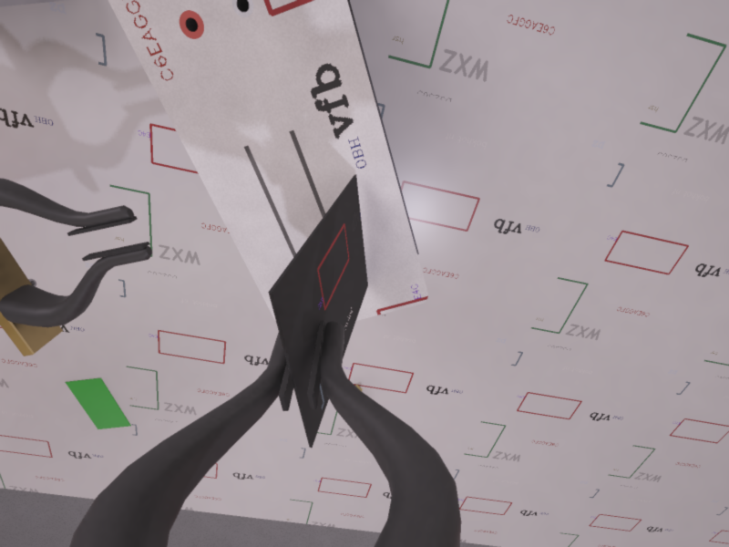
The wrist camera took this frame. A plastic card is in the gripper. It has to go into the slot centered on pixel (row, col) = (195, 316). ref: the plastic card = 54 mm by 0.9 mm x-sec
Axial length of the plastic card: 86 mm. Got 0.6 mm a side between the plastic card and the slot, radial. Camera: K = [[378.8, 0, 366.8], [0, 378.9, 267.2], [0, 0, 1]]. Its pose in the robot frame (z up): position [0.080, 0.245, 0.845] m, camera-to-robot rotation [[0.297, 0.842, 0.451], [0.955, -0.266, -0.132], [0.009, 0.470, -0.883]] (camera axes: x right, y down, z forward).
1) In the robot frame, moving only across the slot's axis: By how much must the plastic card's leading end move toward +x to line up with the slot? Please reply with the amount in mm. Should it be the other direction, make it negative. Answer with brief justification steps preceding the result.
Move to the right ≈ -22.0 mm, along [0.47, 0.89, 0.00]
Move further from the camera ≈ -13.3 mm, along [0.89, -0.47, 0.00]
x: -22.0 × 0.47 + -13.3 × 0.89 = -22.2 mm
Answer: -22.2
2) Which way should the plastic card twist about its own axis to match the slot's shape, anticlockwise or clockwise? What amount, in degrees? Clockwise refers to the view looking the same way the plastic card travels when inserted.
12° anticlockwise
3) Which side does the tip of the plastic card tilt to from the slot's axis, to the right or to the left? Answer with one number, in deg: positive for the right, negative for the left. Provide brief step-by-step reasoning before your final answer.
Tip at (362, 234)
50 mm back along its center line: (331, 299)
If it were straight, that would be at (361, 294)
The difference has a component of 28.4 px to the left
At about 3.03 px/mm, that's 28.4 / 3.03 = 9.4 mm
Its tail end leans asin(9.4 / 50) = 11° that way, so its tip points to the right
Answer: +11
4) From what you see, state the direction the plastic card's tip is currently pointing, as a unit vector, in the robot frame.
[0.01, 0.21, -0.98]
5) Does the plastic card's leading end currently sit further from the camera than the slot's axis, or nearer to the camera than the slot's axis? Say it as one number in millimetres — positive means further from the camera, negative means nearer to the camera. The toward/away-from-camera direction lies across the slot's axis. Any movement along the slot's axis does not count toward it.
+13.3
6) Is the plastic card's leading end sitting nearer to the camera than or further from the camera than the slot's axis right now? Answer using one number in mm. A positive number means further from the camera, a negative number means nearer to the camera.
+13.3
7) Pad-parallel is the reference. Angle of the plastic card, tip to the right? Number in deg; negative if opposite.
+12
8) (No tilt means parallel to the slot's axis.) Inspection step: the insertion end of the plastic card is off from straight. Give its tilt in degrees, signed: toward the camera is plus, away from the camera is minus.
5°
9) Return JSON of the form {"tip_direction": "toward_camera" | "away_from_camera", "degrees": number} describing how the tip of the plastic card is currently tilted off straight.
{"tip_direction": "toward_camera", "degrees": 5}
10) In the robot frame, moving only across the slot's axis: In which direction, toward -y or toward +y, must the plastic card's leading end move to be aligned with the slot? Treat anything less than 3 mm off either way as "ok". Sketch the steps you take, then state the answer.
Move to the right ≈ -22.0 mm, along [0.47, 0.89, 0.00]
Move further from the camera ≈ -13.3 mm, along [0.89, -0.47, 0.00]
y: -22.0 × 0.89 + -13.3 × -0.47 = -13.3 mm
Answer: -y
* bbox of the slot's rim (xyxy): [289, 130, 339, 251]
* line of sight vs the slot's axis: 19°
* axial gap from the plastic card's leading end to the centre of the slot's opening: 1.4 mm
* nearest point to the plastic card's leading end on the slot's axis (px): (316, 196)
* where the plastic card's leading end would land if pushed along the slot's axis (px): (362, 232)
